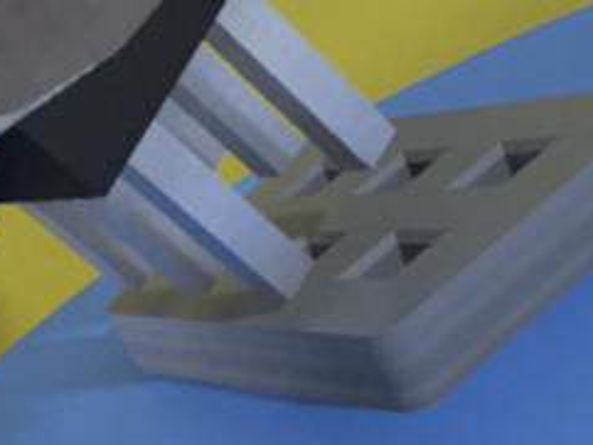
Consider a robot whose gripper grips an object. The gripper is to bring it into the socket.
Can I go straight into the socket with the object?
Not yet. Swing the object's rear end 17 degrees right and 11 degrees away from the camera, pivoting on its leading end. Move the object 8 mm right and 1 mm towards the camera. Then push it straight in.
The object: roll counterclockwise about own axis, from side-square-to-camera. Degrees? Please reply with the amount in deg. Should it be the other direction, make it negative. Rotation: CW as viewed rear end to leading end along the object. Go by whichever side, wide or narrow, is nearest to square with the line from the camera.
21
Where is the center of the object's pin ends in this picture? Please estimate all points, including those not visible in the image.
[244, 218]
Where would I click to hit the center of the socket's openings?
[350, 212]
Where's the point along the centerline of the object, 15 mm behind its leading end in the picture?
[121, 109]
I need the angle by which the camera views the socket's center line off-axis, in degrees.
71 degrees
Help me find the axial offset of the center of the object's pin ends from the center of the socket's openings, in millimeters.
4 mm
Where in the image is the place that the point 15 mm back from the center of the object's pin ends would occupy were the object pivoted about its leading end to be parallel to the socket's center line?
[162, 63]
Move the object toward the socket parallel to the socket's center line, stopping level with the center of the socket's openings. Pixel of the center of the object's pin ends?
[264, 255]
